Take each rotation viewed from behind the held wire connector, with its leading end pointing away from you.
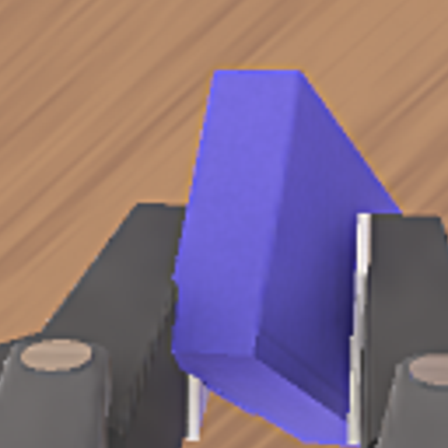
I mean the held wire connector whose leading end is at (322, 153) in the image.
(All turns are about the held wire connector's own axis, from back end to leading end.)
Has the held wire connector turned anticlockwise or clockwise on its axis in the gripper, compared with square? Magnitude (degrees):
17 degrees anticlockwise

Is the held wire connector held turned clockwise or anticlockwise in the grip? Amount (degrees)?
17 degrees anticlockwise
